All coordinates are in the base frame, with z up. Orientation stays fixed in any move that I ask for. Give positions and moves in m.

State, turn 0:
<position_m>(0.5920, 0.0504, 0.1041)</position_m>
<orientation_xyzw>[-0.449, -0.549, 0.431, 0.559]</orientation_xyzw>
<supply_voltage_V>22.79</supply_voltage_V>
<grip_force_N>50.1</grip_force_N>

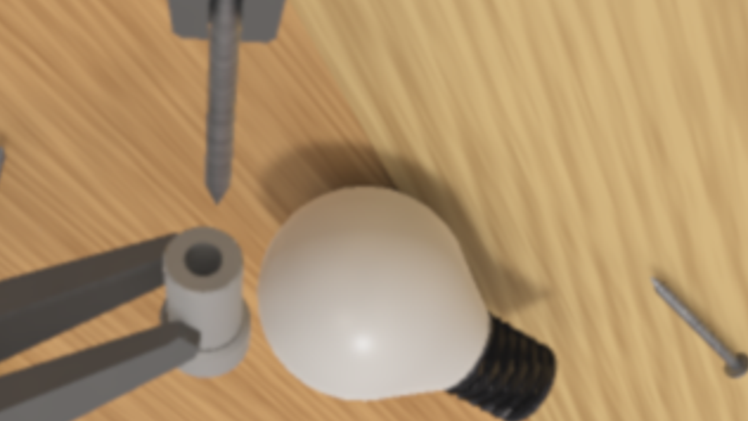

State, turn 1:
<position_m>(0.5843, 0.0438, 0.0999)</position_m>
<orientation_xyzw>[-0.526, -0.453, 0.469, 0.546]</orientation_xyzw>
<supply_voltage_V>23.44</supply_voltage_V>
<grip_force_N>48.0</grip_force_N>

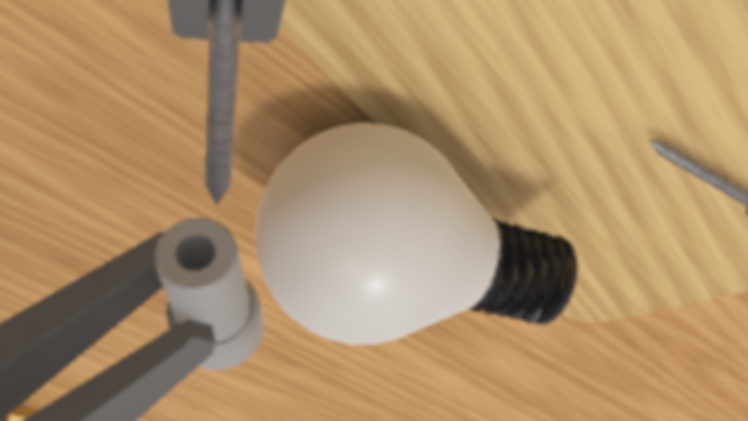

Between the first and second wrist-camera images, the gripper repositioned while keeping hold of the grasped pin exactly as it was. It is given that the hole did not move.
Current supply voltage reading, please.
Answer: 23.44 V
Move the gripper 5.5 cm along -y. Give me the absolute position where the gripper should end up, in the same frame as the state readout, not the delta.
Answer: (0.5843, -0.0112, 0.0999)
